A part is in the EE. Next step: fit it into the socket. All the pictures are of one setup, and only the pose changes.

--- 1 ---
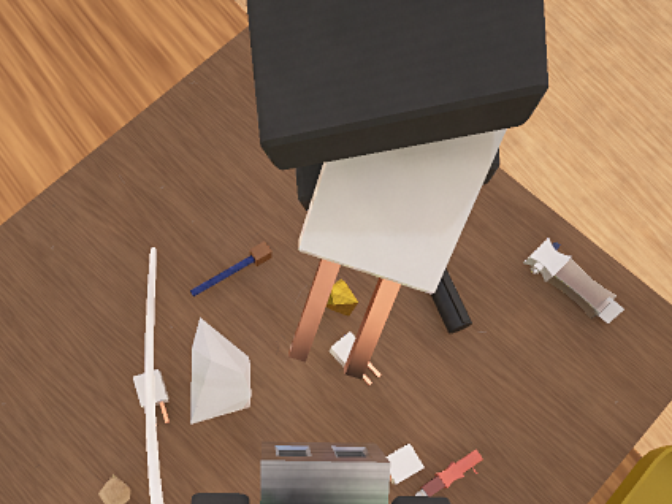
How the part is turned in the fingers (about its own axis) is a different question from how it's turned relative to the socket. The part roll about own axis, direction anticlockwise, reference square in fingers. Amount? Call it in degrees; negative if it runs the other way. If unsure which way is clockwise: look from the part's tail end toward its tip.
16

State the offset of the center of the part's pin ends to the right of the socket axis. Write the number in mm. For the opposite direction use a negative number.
-0.1

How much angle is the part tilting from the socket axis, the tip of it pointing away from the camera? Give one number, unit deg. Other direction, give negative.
12

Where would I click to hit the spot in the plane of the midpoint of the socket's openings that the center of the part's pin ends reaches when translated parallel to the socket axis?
x=321, y=447

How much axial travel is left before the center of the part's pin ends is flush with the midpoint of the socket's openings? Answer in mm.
11.6 mm

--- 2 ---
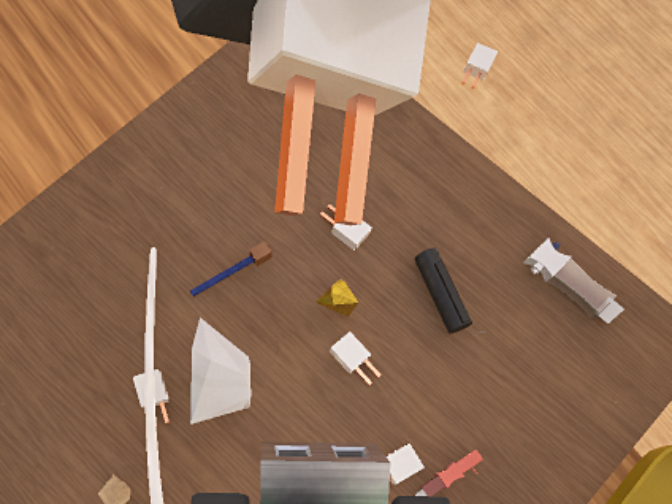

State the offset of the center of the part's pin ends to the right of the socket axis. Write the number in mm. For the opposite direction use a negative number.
-1.5

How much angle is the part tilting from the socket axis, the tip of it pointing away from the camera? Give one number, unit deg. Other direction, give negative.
-1

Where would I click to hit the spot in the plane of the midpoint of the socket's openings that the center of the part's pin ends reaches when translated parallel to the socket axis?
x=310, y=463

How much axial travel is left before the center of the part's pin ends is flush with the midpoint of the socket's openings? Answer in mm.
29.9 mm

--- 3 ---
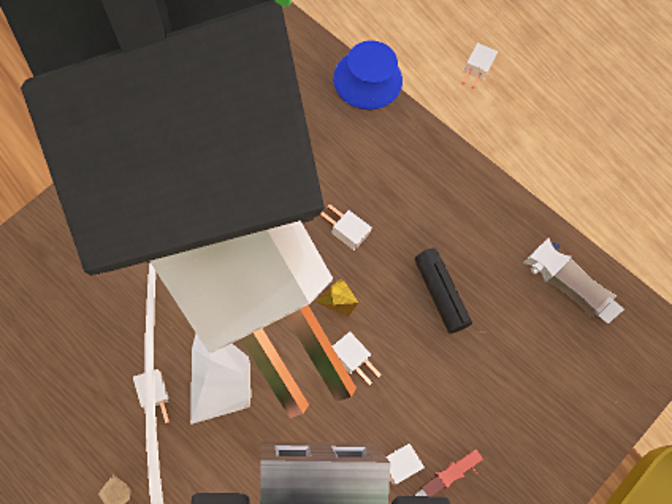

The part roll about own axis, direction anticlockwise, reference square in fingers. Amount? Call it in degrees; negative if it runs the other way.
-25

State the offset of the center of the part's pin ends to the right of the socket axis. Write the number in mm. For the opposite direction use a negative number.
-0.2

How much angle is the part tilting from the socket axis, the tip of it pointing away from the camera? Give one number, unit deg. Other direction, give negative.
10

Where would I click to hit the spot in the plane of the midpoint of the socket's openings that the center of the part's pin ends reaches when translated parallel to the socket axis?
x=320, y=446

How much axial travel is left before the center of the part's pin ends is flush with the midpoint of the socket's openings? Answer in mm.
6.2 mm

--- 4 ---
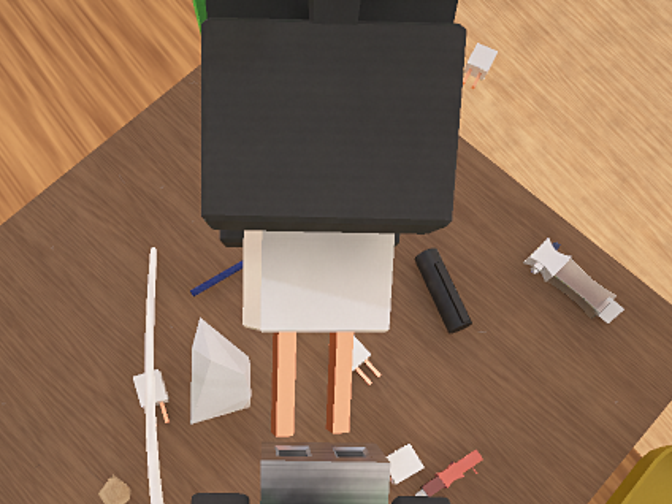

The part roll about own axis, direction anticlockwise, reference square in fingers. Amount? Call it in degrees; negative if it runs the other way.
16

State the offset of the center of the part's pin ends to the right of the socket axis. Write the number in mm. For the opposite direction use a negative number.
-1.7

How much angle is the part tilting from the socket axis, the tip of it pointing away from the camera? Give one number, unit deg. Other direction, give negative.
0

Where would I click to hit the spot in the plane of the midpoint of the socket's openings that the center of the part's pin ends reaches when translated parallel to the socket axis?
x=309, y=451

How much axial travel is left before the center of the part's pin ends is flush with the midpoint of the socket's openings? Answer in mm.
2.7 mm

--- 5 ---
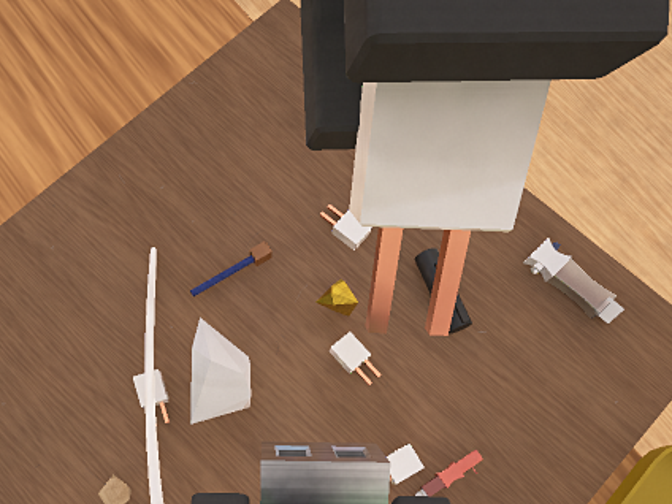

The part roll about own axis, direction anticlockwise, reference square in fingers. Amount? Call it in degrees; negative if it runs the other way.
-6

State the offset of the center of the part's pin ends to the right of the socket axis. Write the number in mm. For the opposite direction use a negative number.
10.2

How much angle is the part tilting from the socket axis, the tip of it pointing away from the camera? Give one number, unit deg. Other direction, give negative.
18

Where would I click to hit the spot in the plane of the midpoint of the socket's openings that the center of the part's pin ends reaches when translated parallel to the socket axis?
x=398, y=452

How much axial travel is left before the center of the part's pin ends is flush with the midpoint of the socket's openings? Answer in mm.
16.7 mm

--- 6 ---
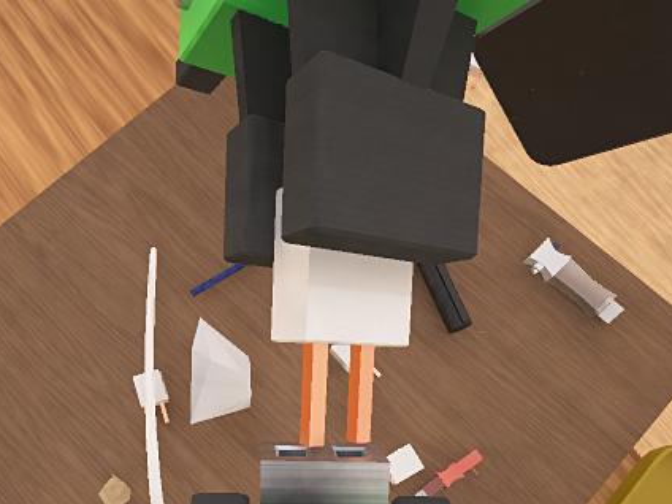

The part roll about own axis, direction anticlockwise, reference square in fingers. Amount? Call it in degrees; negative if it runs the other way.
0

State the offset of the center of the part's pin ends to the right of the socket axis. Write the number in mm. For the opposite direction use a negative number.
1.8

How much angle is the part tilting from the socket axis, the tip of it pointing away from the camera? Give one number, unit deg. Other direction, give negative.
-6

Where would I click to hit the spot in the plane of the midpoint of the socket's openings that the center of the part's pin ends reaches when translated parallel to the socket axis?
x=335, y=446

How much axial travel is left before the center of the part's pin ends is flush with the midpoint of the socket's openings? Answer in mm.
0.6 mm

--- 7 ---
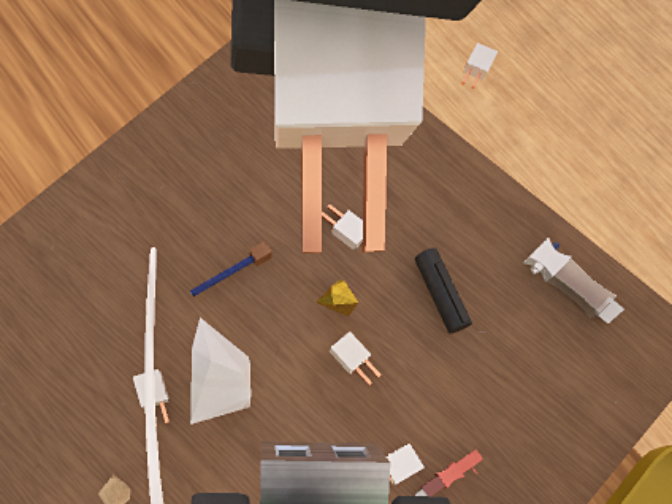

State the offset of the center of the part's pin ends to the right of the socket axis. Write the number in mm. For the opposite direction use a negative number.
1.6

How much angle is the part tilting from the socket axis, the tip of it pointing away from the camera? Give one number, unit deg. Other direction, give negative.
1

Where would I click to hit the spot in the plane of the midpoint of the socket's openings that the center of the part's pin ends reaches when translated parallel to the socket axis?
x=333, y=449

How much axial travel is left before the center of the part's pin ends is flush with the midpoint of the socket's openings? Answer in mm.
26.6 mm

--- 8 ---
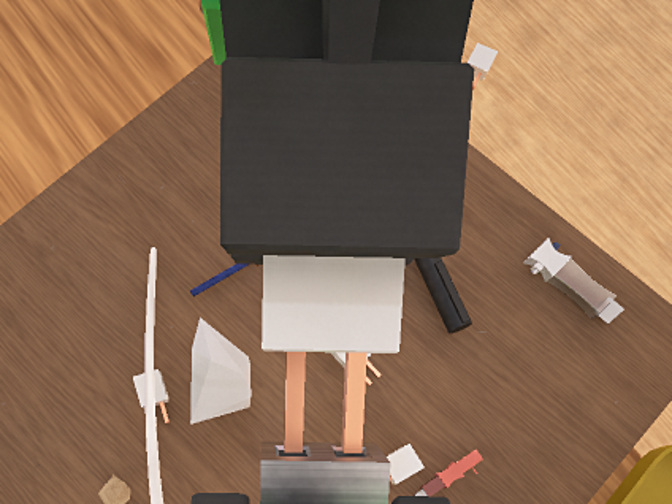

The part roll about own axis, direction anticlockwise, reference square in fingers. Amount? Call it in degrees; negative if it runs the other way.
0

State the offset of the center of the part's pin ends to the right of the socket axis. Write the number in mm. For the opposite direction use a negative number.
0.0

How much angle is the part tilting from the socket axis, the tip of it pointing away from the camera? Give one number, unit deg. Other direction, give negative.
0

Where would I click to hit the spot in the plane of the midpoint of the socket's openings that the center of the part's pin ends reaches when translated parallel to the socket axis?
x=322, y=451

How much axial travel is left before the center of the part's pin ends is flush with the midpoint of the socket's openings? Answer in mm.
0.2 mm
